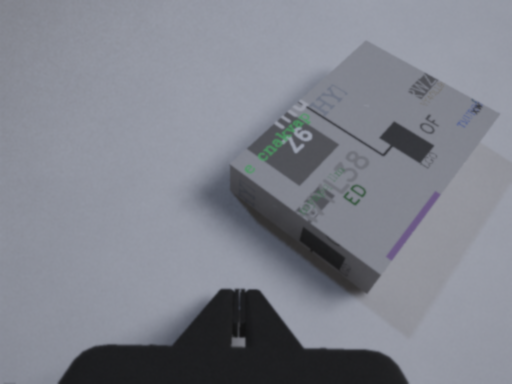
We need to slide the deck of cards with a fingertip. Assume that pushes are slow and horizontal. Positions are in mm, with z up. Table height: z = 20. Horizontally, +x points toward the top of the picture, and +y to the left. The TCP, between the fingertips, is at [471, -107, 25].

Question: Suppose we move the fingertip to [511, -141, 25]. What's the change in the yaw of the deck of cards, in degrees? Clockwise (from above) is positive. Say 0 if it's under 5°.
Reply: 0

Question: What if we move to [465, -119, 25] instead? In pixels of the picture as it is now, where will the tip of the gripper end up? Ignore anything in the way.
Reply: [273, 311]
